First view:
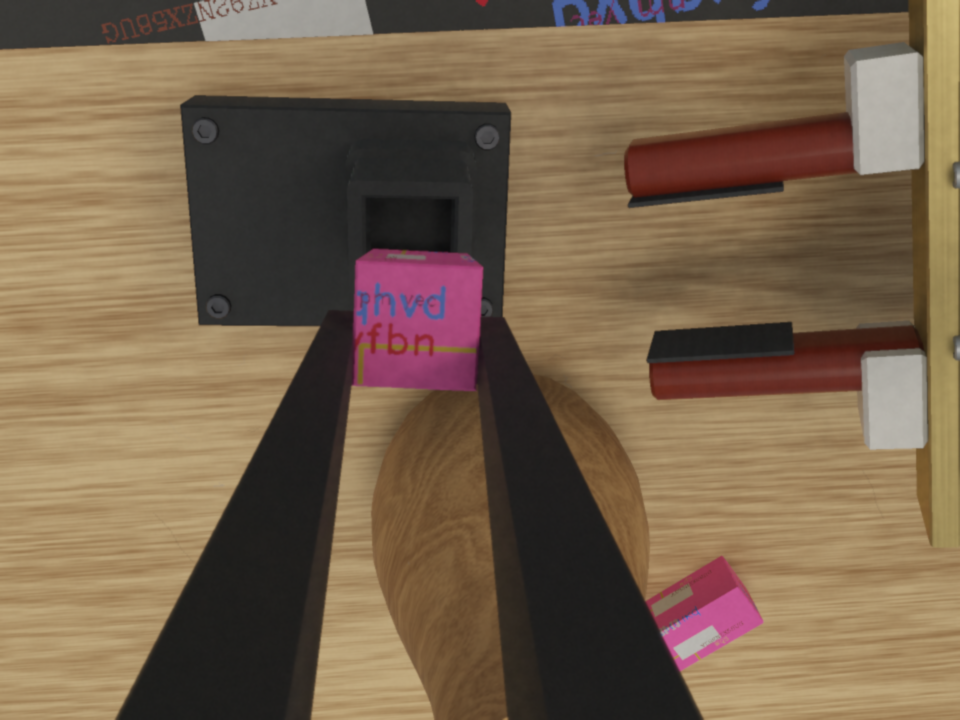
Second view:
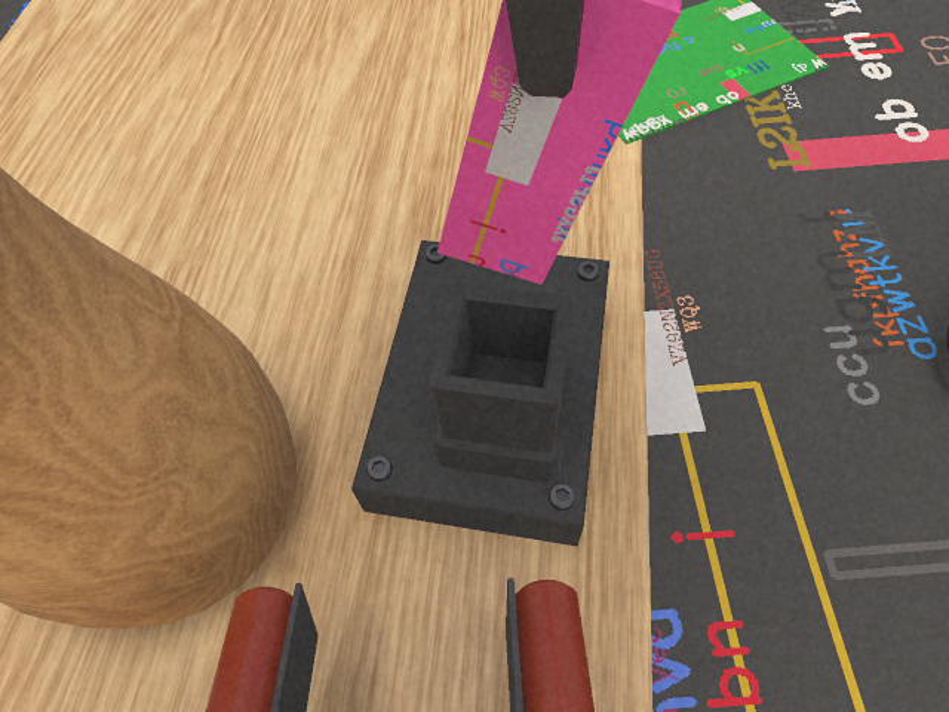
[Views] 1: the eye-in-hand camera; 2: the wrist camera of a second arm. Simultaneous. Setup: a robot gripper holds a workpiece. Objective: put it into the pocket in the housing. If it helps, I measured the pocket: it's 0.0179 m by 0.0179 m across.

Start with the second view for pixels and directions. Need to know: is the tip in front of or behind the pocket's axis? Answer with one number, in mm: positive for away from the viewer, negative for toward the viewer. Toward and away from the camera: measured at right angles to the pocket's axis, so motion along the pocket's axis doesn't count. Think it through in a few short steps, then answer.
The second view: tip at [499, 229], pocket at [503, 339]
The first view: tip at [418, 297], pocket at [410, 242]
Let g be the gap along the axis, d the offset away from the second view's camera, and s the offset to the right in the second view
s ≈ -0.4 mm
In the second view it looks 16.7 mm out along the axis: 0.53 g + 0.84 d = 16.7
In the first view it looks 1.7 mm across the axis (right is positive): -0.98 d - 0.19 s = 1.7
Solving: g = 34.1 mm, d = -1.7 mm
Final answer: -1.7

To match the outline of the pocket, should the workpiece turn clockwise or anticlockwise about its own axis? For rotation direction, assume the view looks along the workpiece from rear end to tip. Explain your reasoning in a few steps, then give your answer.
Across its tip, its midline runs from [449, 214] to [549, 245]
Matched to the pocket, that would run from [448, 215] to [549, 243]
So it's rolled about 2° clockwise
Final answer: anticlockwise

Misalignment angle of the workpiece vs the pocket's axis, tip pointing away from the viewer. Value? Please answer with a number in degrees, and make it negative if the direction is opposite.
2
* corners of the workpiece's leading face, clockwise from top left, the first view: [373, 248], [467, 253], [462, 345], [370, 341]
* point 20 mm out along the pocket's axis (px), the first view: [409, 272]
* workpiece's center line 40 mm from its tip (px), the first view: [417, 323]
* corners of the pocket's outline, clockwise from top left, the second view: [466, 297], [554, 308], [543, 386], [449, 373]
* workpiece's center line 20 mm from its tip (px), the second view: [536, 129]
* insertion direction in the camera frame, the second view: [0.04, 0.51, 0.86]
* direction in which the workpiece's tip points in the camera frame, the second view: [-0.20, 0.47, 0.86]
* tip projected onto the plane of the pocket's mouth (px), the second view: [501, 347]
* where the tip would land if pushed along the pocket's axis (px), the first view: [418, 243]

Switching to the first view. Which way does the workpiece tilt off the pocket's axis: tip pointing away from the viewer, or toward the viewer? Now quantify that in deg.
away, 14 degrees

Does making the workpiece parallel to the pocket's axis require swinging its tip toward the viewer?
yes
